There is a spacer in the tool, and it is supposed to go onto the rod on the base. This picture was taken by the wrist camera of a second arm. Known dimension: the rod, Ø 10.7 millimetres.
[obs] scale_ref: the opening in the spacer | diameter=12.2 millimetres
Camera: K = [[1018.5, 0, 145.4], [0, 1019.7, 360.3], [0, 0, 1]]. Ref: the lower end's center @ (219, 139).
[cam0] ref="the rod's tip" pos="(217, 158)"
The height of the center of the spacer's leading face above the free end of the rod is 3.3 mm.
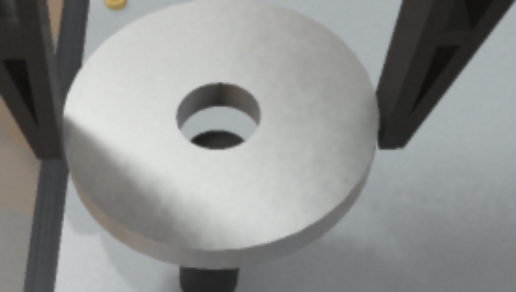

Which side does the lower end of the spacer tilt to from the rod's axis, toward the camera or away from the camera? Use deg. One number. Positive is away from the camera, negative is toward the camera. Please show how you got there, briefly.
Lower end at (219, 139)
10 mm back along its center line: (217, 93)
If it were straight, that would be at (222, 93)
The difference has a component of 0.4 px toward the camera
At about 5.6 px/mm, that's 0.4 / 5.6 = 0.1 mm
Its top leans asin(0.1 / 10) = 1° that way, so its lower end points away from the camera
=> 1
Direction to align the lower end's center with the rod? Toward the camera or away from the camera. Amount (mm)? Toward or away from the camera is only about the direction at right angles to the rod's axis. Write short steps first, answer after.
Lower end at (219, 139), rod at (217, 158)
Gap along the axis ≈ 3.3 mm
Pushed straight on, it lands at (217, 152)
Its miss has a component of 5.1 px away from the camera
Scale that way ≈ 5.35 px/mm
Offset = 5.1 / 5.35 = 1.0 mm
=> Toward, 1.0 mm
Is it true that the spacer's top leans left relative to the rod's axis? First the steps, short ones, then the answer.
Lower end at (219, 139)
10 mm back along its center line: (217, 93)
If it were straight, that would be at (222, 93)
The difference has a component of 5.0 px left
At about 7.18 px/mm, that's 5.0 / 7.18 = 0.7 mm
Its top leans asin(0.7 / 10) = 4° that way, so its lower end points right
=> Yes
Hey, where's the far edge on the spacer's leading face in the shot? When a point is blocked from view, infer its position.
(228, 23)
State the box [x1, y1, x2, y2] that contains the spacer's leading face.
[67, 24, 373, 269]
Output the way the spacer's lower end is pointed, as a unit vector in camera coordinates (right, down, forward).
[0.08, 0.44, 0.89]
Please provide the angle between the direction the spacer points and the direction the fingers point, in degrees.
5 degrees
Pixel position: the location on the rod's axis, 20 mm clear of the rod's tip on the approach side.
(225, 64)
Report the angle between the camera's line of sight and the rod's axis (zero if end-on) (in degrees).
38 degrees
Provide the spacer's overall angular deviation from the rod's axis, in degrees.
4 degrees
